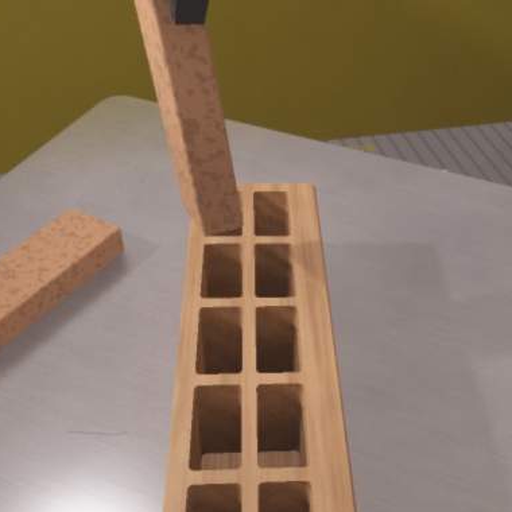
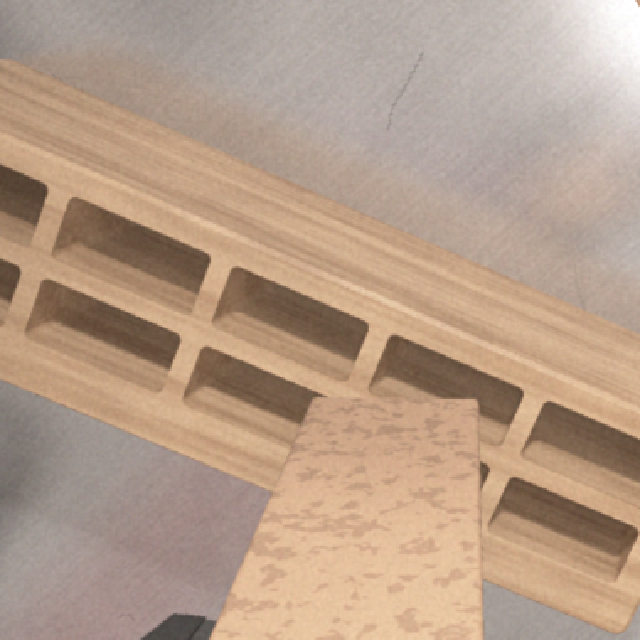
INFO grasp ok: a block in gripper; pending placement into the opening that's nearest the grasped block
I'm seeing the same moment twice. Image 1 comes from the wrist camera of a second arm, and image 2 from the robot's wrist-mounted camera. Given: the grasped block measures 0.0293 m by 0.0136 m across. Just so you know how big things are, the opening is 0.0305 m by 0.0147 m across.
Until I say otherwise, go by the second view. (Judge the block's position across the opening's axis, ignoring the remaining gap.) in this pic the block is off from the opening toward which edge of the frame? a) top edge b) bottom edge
a
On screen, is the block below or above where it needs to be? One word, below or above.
above
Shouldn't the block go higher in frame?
No
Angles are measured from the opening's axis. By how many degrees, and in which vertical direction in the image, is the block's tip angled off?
3° down
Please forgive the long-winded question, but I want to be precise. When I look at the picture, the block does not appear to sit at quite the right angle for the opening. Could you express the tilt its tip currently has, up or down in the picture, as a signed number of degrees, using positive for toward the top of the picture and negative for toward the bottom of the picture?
-3°
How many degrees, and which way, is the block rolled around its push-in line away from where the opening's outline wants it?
19° counterclockwise.
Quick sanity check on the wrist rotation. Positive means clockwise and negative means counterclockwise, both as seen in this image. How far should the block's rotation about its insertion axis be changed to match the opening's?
19°
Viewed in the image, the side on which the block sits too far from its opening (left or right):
Left
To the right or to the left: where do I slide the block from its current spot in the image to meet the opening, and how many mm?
To the right, 2.3 mm
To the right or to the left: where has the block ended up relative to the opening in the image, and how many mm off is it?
To the left, 2.3 mm
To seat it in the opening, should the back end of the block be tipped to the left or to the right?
left
